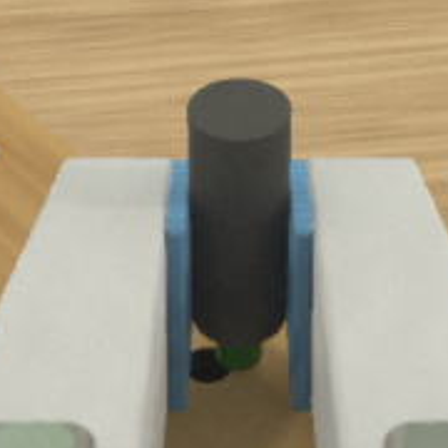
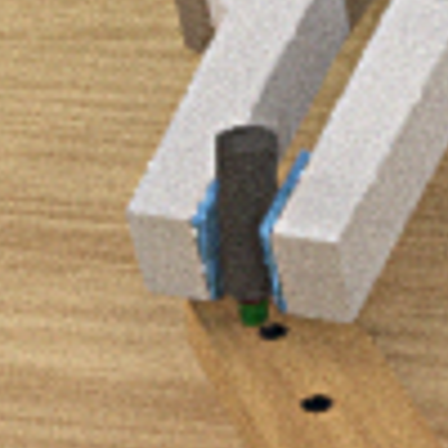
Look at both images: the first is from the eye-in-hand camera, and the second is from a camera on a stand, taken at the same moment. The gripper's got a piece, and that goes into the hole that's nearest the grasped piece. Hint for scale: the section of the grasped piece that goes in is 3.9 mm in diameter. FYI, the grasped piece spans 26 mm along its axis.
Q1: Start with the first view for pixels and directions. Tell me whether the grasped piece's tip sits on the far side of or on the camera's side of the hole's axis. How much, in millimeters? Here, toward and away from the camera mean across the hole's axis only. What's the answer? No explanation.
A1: Camera's side, 0.2 mm
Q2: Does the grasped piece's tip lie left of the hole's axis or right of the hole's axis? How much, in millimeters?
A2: Right, 2.7 mm
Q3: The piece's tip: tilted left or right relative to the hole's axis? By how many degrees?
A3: 0°
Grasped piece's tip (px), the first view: [239, 355]
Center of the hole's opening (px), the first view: [207, 364]
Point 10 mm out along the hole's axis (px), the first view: [206, 279]
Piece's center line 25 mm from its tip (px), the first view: [239, 123]
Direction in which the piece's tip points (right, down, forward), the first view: [0.00, 0.83, 0.55]
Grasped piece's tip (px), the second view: [253, 319]
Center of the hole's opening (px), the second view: [272, 331]
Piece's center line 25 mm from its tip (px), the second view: [246, 148]
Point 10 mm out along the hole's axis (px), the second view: [270, 264]
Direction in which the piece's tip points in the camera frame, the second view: [-0.01, 0.94, 0.34]
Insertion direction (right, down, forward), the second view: [-0.01, 0.94, 0.34]
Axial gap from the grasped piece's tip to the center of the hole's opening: 1.3 mm
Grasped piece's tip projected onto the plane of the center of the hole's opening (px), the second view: [254, 327]
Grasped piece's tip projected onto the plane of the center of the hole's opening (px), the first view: [239, 366]
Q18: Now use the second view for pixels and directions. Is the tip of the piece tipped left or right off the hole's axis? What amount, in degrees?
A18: 0°
